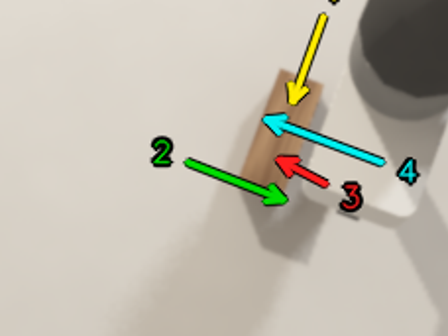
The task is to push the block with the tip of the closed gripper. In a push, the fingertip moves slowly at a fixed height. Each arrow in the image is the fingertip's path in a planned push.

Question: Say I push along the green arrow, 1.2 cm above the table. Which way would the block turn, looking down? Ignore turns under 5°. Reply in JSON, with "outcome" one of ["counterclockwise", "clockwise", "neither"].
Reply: {"outcome": "counterclockwise"}

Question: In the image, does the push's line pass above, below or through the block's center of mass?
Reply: Below it

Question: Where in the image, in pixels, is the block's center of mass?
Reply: [280, 136]

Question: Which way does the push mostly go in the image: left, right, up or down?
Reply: right

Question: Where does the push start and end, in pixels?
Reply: From [188, 162] to [283, 199]
